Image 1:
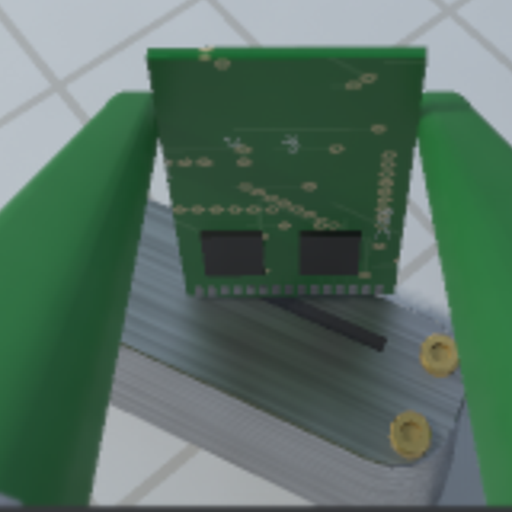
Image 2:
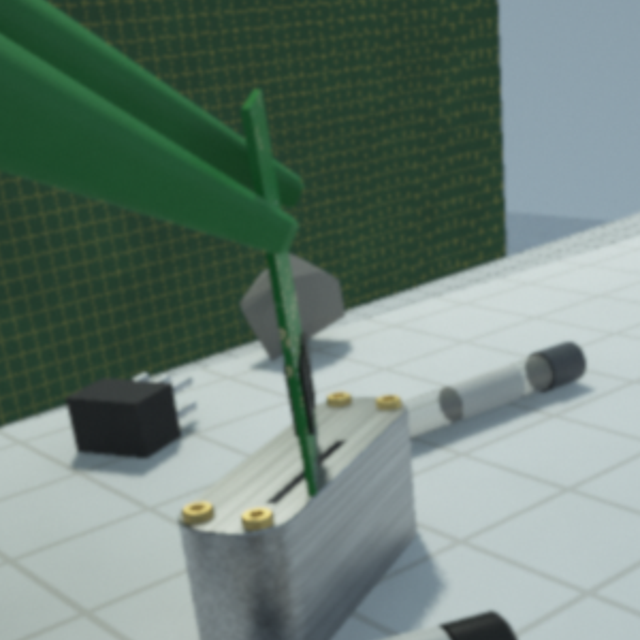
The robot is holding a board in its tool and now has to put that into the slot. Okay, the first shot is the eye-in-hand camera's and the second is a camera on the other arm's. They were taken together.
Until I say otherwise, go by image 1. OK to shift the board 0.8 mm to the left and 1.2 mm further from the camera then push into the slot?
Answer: No. That move goes the wrong way. Tilt the board's rear end 3° further from the camera, pivoting on its tip. Twist it 25° clockwise, as seen from its rear end. Move the board 0.8 mm to the left and 1.2 mm nearer to the camera. Then push it straight in.
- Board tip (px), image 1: [290, 290]
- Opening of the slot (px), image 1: [286, 302]
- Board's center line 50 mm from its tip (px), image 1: [288, 132]
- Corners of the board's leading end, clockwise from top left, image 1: [187, 286], [393, 285], [394, 295], [186, 296]
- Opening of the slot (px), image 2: [308, 470]
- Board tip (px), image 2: [313, 463]
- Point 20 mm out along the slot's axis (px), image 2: [297, 375]
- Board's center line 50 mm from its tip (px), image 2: [270, 209]
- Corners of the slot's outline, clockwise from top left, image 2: [265, 503], [337, 439], [347, 440], [276, 504]
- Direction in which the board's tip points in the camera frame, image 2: [0.11, 0.88, 0.46]
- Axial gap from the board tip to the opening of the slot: 1.6 mm
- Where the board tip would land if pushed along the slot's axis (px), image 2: [314, 471]
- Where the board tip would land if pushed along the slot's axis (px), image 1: [290, 295]
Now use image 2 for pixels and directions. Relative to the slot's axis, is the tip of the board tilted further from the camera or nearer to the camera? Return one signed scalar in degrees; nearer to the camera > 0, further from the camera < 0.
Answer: -1
